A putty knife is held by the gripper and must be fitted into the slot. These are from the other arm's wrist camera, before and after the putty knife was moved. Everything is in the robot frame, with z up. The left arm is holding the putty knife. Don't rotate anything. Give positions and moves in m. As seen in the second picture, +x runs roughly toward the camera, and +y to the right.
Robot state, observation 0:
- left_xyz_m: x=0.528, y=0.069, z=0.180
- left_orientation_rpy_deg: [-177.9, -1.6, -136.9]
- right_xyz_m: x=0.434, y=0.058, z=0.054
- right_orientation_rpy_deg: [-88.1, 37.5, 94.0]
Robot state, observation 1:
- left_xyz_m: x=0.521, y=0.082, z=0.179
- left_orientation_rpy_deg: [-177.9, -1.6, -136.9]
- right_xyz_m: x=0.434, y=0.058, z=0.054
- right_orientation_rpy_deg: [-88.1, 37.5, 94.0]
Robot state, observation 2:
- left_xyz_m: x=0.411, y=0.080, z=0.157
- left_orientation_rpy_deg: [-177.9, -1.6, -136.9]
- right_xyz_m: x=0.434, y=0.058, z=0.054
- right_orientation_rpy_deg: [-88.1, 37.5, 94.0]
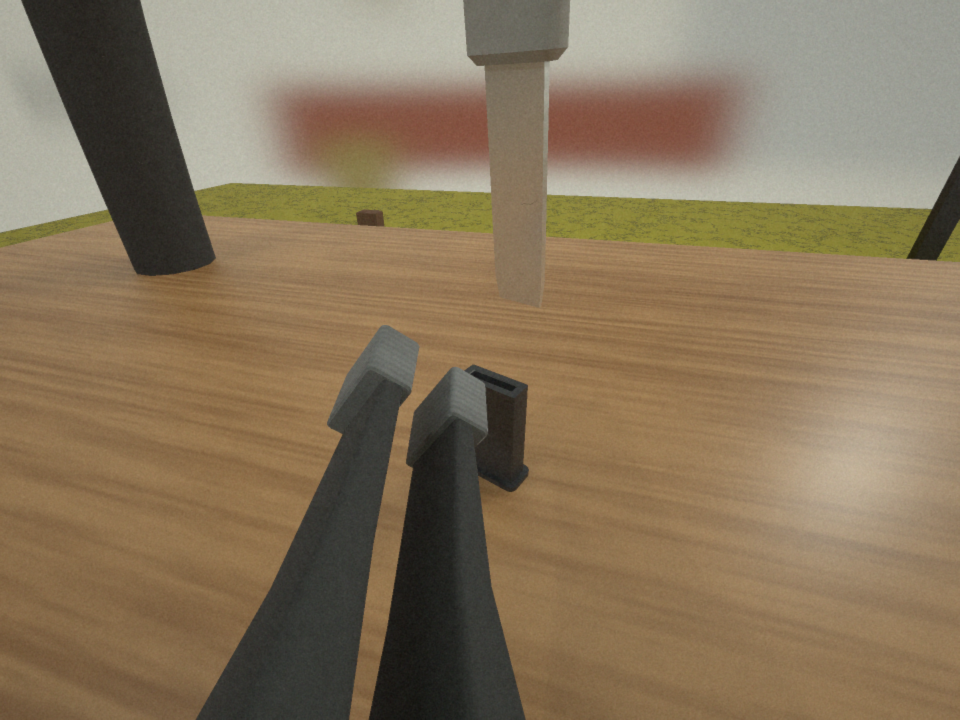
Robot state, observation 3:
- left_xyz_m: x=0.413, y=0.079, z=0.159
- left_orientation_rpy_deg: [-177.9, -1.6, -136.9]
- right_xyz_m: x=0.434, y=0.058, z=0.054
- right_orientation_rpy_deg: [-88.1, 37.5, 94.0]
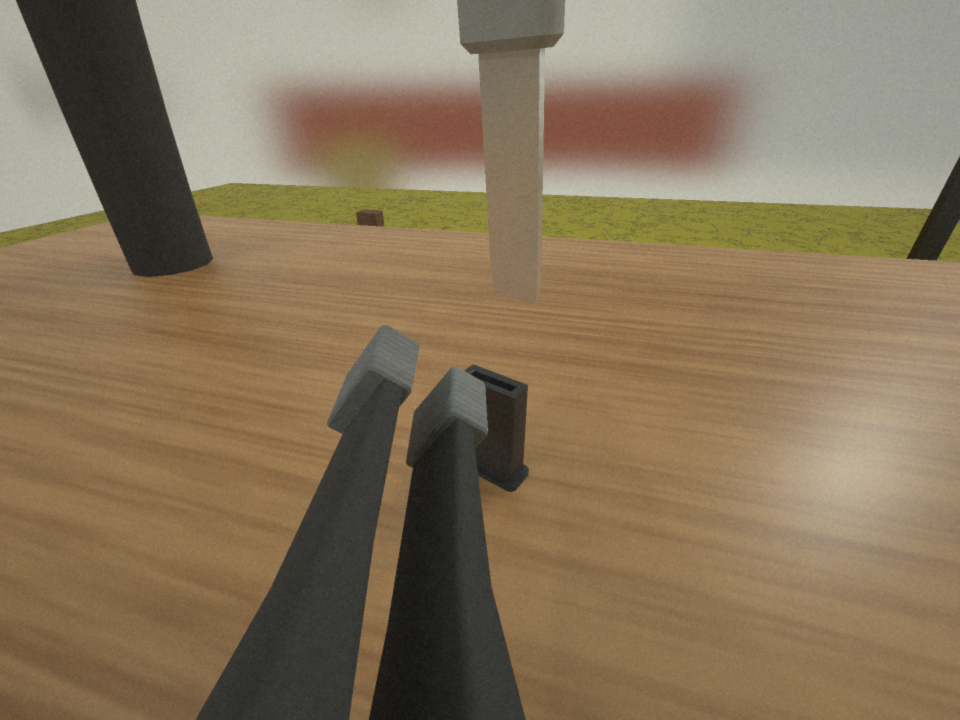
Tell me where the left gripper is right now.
x=0.413, y=0.079, z=0.159
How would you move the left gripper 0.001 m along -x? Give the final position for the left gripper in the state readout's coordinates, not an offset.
x=0.412, y=0.079, z=0.159
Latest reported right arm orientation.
[-88.1, 37.5, 94.0]
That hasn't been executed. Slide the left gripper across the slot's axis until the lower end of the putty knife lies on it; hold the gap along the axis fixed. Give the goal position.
x=0.416, y=0.072, z=0.159
